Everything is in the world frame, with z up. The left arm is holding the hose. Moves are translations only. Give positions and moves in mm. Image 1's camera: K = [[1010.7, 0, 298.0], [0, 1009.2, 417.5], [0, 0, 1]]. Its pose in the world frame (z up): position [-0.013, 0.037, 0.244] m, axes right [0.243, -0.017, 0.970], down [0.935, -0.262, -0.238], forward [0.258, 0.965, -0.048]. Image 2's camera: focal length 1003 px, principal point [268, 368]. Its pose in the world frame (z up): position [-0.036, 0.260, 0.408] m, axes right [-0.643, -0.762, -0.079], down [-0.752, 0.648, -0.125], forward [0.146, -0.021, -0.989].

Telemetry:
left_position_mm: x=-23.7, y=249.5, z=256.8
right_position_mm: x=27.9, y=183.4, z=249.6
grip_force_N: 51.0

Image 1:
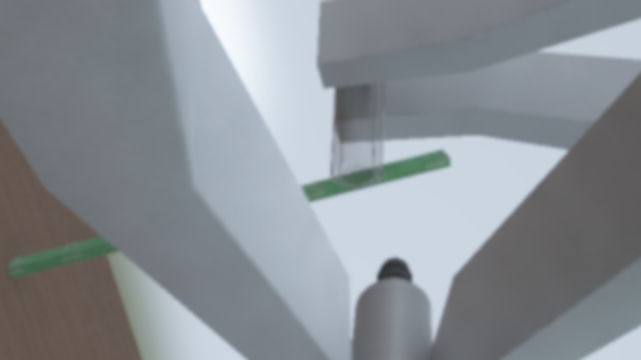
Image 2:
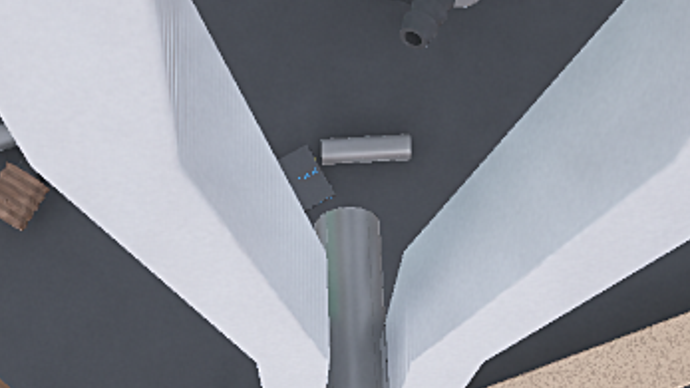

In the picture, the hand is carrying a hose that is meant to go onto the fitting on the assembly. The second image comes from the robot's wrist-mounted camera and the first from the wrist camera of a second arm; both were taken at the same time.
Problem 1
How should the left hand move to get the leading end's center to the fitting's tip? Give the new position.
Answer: x=-8.3, y=222.8, z=257.8
